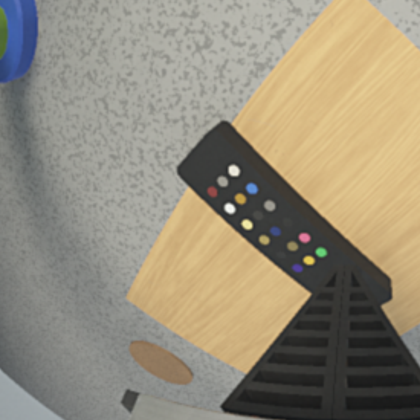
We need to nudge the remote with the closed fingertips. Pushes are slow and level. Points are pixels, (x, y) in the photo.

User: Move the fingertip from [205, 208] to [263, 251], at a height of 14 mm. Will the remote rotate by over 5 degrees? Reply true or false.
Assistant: false
